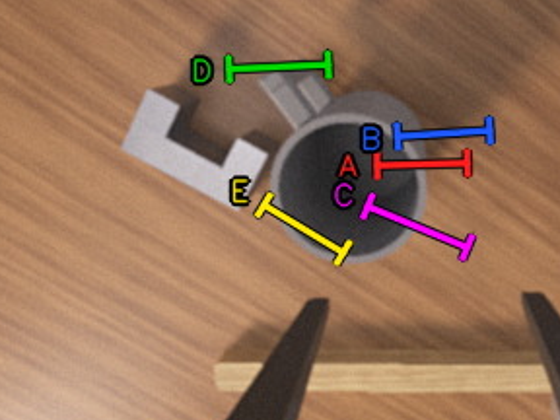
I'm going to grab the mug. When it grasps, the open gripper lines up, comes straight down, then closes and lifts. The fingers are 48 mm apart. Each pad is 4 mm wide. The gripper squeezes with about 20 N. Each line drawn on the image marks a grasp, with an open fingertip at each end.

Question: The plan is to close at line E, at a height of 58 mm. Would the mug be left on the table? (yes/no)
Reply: yes
